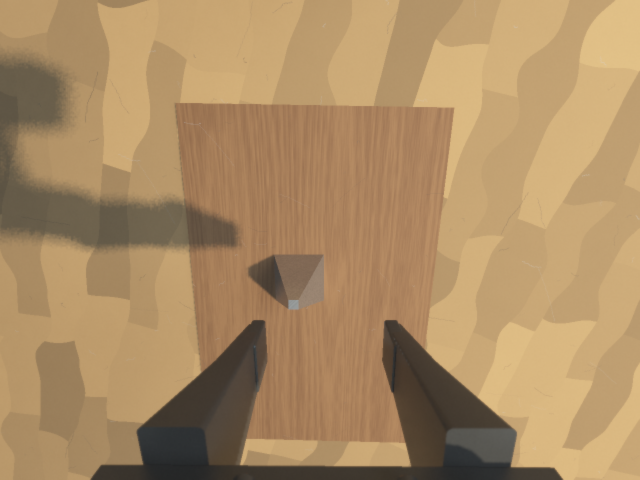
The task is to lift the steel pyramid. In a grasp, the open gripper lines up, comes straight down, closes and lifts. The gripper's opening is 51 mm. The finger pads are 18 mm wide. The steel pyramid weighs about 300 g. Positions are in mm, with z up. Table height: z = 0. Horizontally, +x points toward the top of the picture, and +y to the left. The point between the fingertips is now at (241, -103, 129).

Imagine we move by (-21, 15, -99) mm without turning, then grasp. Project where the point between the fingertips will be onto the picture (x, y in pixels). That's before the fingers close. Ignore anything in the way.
(305, 291)

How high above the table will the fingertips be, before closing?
30 mm

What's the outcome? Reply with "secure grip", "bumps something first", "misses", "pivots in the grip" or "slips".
secure grip

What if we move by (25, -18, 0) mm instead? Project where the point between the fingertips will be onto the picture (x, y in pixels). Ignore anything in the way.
(367, 288)

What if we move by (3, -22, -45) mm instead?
(362, 291)

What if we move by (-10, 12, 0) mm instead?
(298, 361)

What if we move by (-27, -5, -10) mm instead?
(334, 376)
